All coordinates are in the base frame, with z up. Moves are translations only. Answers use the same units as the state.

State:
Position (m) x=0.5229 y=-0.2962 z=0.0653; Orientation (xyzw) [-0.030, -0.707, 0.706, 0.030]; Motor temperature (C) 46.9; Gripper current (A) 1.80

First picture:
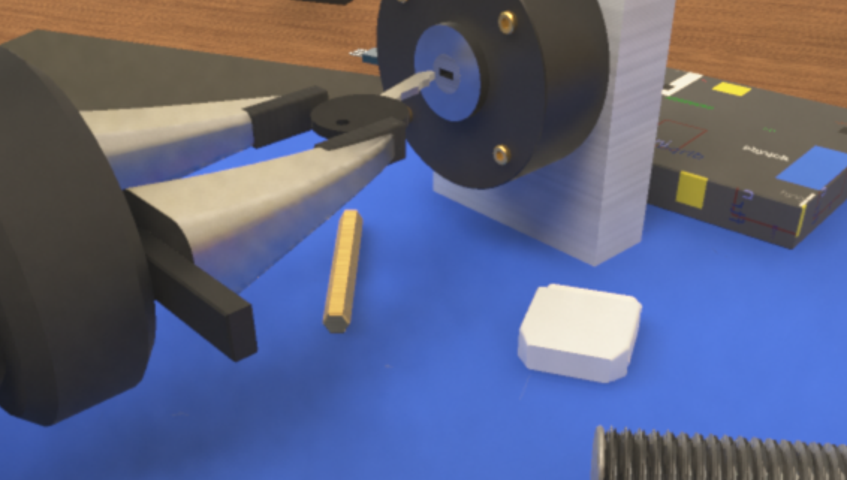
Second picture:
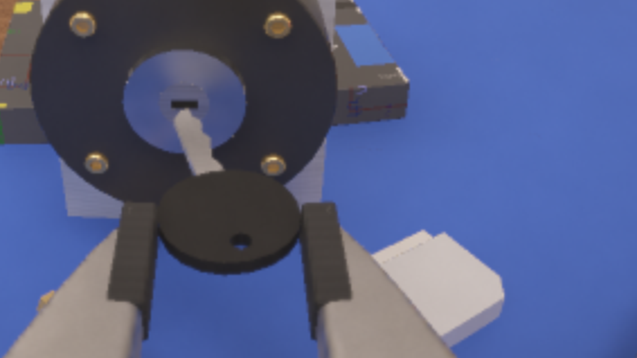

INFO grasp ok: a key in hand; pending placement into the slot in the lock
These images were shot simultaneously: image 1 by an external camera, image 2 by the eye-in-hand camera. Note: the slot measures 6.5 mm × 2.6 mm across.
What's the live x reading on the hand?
0.5229 m
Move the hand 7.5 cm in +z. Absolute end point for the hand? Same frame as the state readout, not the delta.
x=0.5229 y=-0.2962 z=0.1403
